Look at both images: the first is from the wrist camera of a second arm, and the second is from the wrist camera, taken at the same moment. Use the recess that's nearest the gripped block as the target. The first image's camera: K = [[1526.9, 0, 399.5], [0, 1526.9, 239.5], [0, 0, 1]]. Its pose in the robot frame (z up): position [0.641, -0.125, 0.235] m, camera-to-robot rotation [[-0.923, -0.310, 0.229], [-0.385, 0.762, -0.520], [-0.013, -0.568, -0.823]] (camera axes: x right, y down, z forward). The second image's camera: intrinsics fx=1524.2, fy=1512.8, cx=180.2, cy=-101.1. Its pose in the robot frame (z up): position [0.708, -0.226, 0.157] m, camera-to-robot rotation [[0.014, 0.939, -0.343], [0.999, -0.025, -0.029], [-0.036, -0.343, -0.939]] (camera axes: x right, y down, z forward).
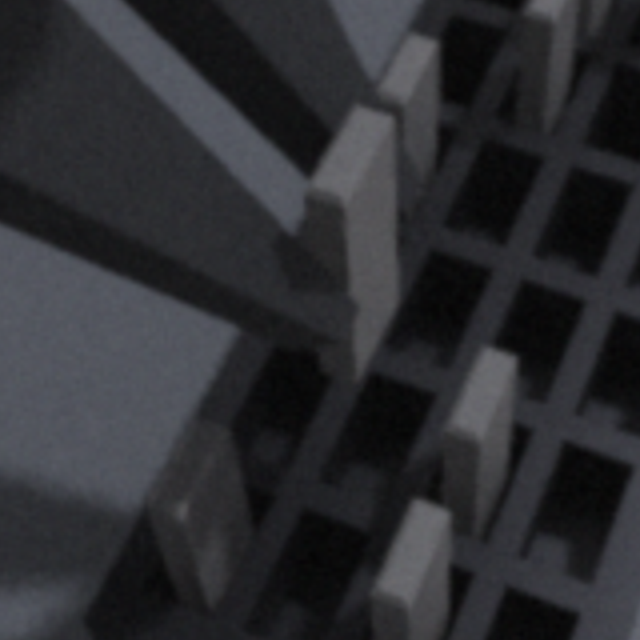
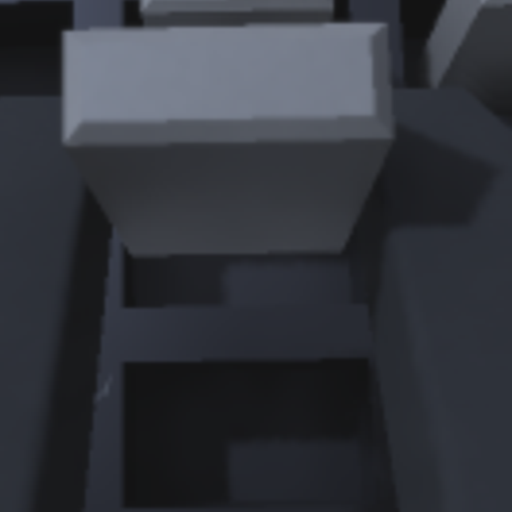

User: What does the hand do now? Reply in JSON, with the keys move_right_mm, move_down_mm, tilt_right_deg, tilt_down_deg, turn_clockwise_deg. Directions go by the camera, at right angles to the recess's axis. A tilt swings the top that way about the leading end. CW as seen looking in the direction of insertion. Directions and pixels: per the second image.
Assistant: {"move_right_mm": 0.5, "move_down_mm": -2.2, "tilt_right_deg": 0, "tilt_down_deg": 0, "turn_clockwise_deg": 0}

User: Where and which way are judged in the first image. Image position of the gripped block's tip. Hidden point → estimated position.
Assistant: (360, 338)

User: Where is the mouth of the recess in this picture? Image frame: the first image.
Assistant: (378, 436)

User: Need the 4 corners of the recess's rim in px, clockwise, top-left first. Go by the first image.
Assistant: (370, 369), (438, 394), (386, 507), (315, 480)

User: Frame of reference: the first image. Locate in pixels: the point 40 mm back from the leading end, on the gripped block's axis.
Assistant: (349, 167)

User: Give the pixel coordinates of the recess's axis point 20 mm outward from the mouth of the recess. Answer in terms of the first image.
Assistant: (374, 373)

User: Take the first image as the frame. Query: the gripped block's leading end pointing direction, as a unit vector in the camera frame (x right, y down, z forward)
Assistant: [0.01, 0.57, 0.82]

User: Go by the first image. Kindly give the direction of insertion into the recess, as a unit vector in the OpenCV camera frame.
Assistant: [0.01, 0.57, 0.82]

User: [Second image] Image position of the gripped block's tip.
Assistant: (235, 217)

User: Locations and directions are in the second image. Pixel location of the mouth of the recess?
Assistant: (241, 237)

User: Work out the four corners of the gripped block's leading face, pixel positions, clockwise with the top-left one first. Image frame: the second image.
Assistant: (144, 193), (325, 189), (328, 240), (144, 244)

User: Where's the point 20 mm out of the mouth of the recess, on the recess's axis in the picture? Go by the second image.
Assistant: (242, 202)

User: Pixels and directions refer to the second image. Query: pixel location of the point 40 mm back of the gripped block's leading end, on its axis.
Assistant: (227, 95)

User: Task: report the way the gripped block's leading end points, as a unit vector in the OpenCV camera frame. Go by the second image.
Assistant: [0.04, 0.34, 0.94]

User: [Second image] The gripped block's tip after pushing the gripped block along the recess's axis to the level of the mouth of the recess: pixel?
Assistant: (236, 262)

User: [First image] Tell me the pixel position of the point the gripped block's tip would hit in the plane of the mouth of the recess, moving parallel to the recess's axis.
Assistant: (366, 428)

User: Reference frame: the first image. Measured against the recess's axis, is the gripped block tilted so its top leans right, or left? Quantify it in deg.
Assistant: 0°

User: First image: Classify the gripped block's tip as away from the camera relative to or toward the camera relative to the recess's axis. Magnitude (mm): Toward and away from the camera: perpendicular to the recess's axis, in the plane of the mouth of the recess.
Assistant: away, 1.5 mm

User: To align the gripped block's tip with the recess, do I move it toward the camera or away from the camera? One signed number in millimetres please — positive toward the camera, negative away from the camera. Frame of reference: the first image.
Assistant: 1.5

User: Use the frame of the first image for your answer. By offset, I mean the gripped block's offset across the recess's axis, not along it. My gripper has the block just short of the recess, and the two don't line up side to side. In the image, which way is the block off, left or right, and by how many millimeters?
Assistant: Left, 1.7 mm

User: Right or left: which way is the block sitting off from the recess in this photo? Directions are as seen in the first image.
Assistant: left
